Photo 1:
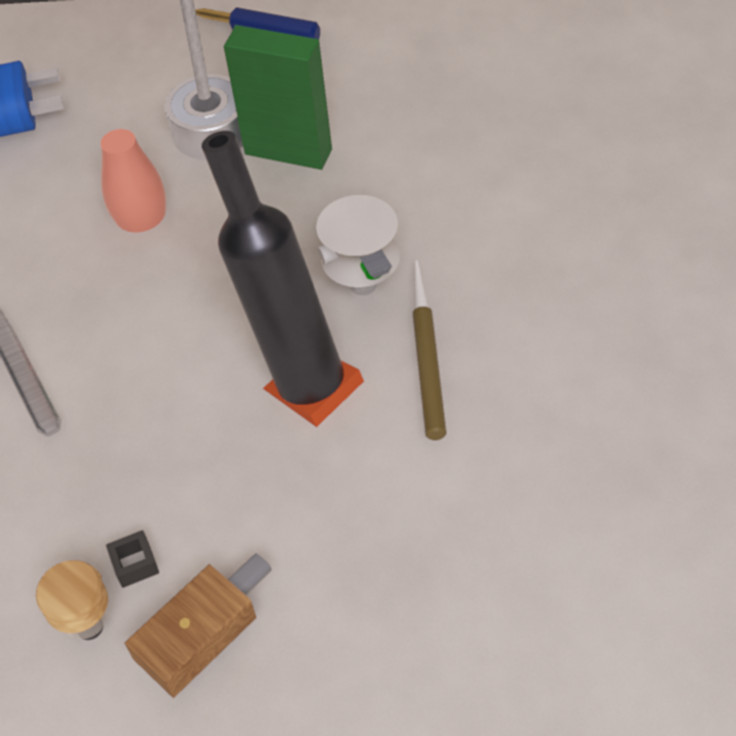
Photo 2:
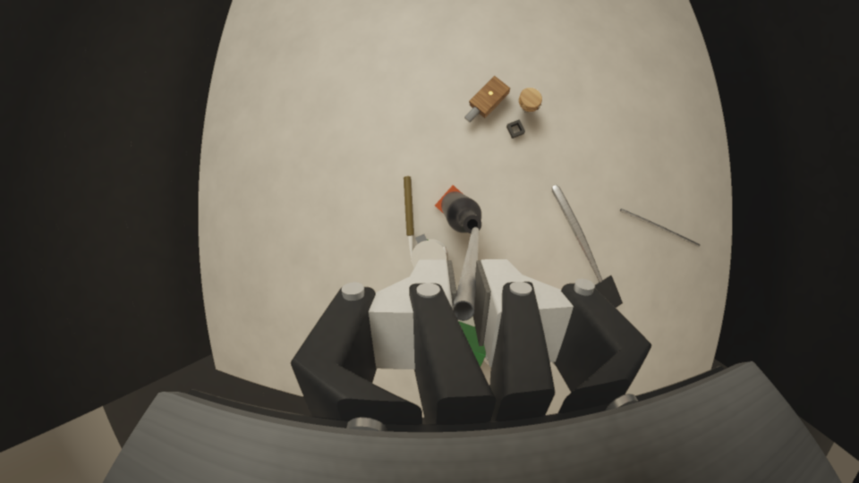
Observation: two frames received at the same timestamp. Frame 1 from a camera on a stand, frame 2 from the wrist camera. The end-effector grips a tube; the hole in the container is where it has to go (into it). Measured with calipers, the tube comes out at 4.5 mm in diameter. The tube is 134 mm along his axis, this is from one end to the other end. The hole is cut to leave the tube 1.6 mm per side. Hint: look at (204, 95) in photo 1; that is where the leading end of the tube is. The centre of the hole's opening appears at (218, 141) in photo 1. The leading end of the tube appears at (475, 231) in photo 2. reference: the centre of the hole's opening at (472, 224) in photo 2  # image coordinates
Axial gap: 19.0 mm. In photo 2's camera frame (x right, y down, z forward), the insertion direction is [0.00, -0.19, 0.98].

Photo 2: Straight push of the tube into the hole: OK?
Not yet. Tilt the tube's back end 10° right and 4° down in the image, pivoting on its tip. Then slide it straight in.
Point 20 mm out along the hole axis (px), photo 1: (200, 95)
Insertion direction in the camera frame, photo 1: [0.23, 0.68, 0.69]
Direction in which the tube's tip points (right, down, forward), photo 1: [0.06, 0.65, 0.76]
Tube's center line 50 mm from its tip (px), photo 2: (473, 244)
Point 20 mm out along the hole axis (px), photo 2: (477, 229)
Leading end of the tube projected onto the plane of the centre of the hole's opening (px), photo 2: (471, 225)
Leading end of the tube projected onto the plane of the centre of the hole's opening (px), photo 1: (221, 139)
